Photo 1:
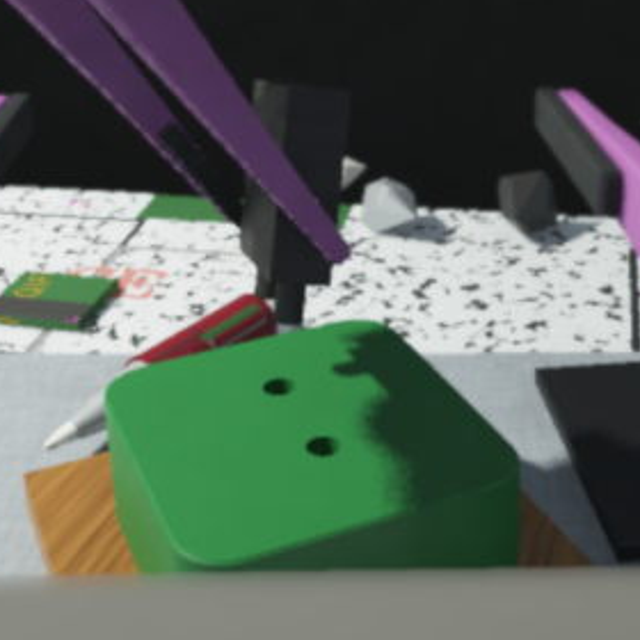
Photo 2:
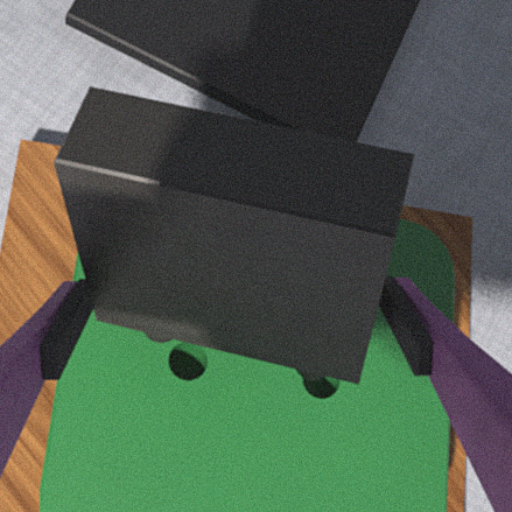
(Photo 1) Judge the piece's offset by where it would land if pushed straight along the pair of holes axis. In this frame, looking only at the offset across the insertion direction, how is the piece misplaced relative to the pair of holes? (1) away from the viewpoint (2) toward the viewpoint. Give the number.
1

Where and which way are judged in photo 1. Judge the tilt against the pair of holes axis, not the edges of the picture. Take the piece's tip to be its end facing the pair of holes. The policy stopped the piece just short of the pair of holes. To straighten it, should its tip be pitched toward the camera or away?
Its tip should be pitched away from the camera.

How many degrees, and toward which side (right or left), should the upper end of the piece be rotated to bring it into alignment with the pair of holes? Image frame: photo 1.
9° to the left

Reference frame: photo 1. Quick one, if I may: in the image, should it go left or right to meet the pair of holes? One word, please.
right
